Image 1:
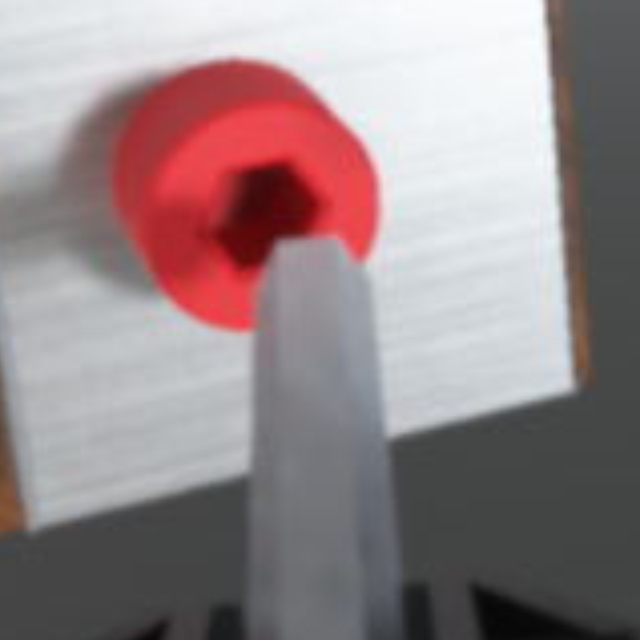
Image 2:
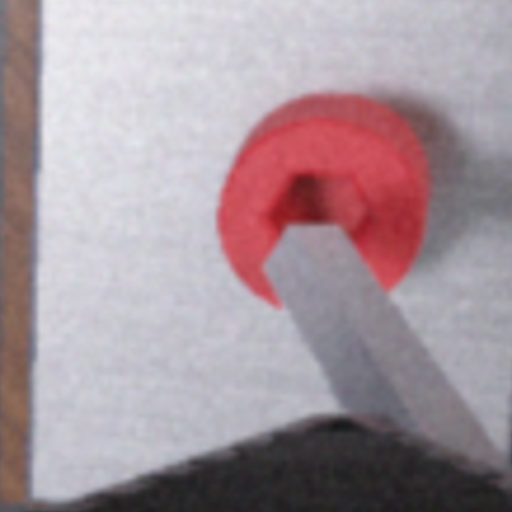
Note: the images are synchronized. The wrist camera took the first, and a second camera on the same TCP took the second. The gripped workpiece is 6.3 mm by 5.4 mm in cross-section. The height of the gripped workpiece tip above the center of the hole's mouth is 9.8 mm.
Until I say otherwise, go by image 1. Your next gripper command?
Tilt the gripped workpiece's back end 16° right, pivoting on its tip. Then push it straight in.
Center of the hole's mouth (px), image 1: (265, 219)
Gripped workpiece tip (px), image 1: (312, 282)
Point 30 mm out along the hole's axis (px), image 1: (443, 447)
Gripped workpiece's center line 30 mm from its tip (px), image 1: (325, 591)
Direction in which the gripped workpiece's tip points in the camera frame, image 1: [-0.08, -0.33, 0.94]
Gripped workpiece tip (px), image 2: (309, 264)
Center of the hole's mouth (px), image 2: (319, 221)
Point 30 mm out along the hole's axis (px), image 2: (277, 372)
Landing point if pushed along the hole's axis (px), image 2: (321, 221)
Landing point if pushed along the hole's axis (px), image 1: (263, 219)

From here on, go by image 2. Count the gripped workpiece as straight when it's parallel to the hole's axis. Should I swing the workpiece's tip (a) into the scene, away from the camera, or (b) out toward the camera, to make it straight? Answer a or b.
b
